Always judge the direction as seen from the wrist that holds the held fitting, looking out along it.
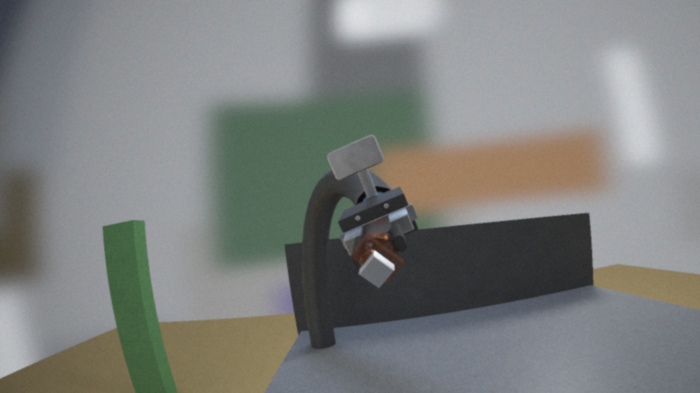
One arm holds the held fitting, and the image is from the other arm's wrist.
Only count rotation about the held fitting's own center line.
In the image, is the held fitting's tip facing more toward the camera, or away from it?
Toward
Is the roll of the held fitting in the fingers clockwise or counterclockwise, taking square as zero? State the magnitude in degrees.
Clockwise, 29°
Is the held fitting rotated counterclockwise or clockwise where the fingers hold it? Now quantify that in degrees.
Clockwise, 29°
